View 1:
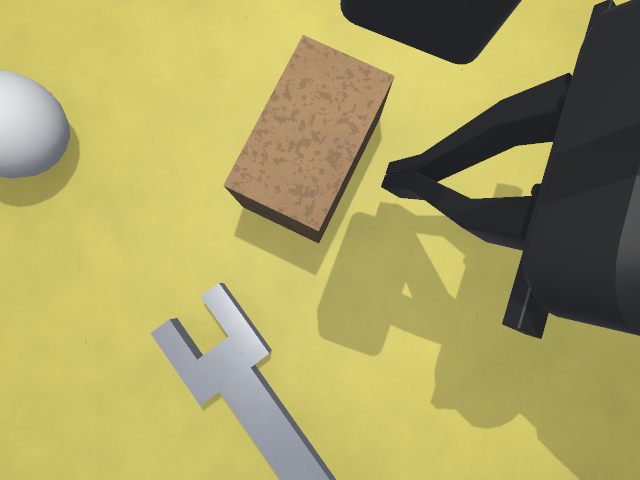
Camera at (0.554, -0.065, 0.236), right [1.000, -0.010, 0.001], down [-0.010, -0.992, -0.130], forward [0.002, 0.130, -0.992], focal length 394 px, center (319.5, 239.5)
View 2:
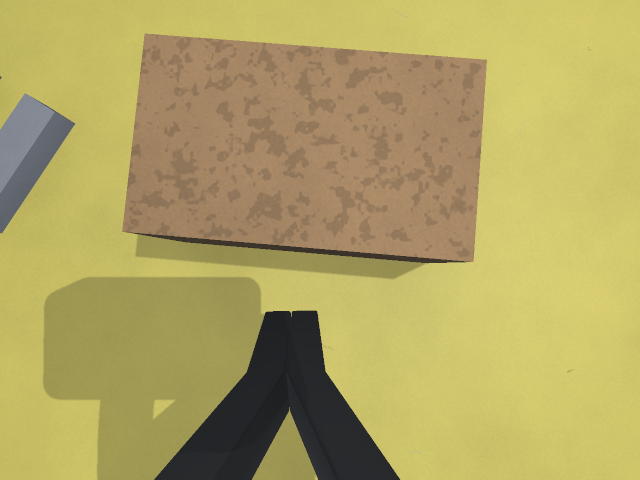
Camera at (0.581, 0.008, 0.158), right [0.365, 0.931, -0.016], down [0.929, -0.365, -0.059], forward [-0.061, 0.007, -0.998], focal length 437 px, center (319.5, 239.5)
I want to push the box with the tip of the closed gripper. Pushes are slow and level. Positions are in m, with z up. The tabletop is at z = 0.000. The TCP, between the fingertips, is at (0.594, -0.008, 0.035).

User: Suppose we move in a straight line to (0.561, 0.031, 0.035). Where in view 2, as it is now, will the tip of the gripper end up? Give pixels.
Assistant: (376, 172)

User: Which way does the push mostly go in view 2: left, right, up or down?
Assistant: up

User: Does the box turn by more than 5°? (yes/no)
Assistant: yes
